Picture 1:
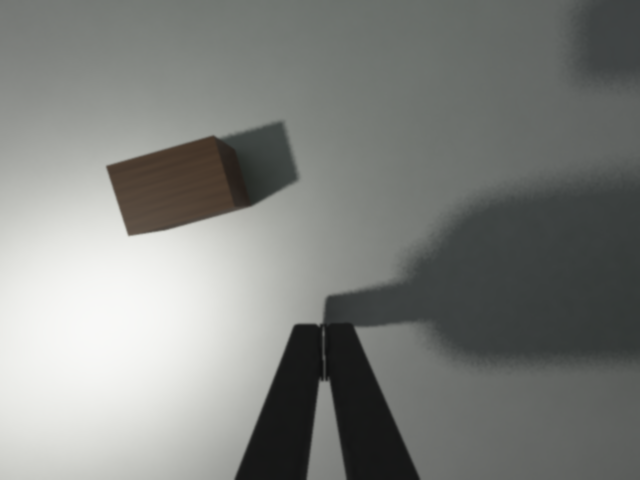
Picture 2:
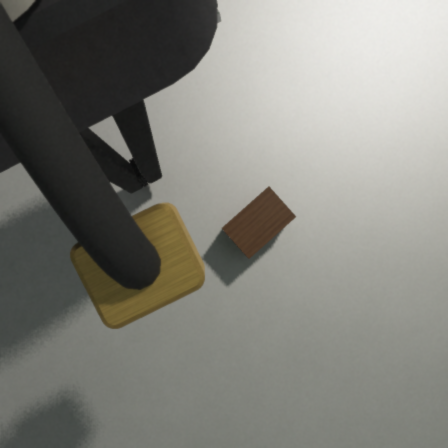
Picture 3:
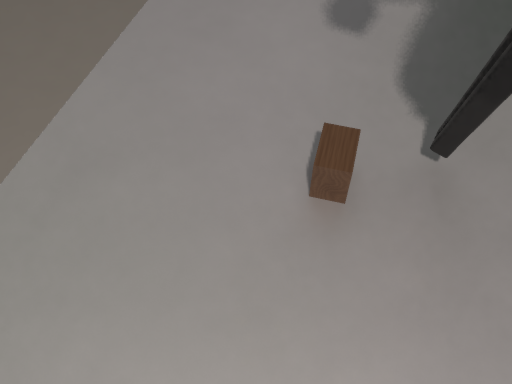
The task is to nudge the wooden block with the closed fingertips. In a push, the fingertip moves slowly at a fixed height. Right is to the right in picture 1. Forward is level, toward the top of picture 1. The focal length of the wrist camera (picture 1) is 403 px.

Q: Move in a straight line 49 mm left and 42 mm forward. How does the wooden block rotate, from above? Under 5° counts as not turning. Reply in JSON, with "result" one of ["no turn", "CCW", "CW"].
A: {"result": "CW"}

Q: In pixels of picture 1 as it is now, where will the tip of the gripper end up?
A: (175, 214)
